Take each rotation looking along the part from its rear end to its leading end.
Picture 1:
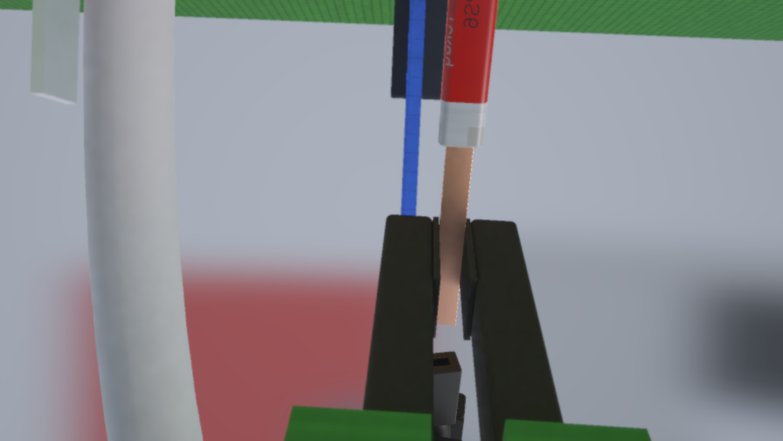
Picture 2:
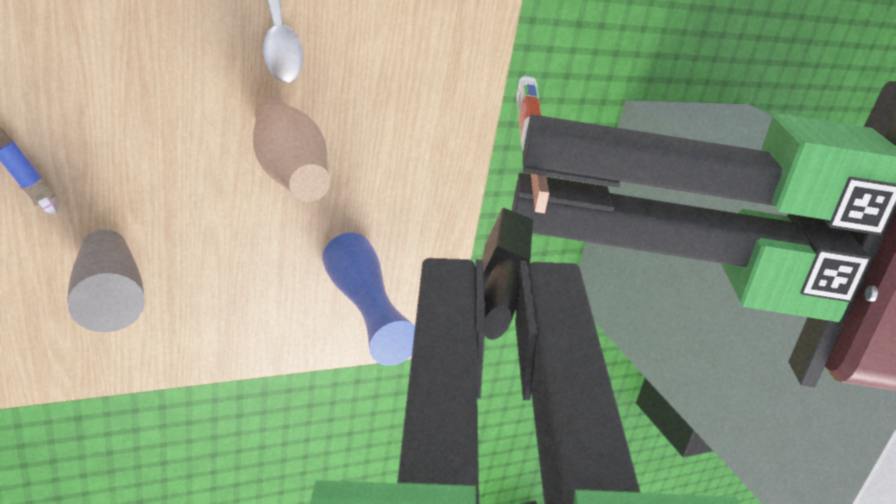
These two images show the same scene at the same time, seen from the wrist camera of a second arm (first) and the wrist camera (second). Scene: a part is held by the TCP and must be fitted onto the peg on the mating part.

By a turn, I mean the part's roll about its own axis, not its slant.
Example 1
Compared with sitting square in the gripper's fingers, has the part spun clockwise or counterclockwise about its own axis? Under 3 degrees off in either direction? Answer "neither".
Clockwise
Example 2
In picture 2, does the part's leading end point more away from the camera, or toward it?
Away
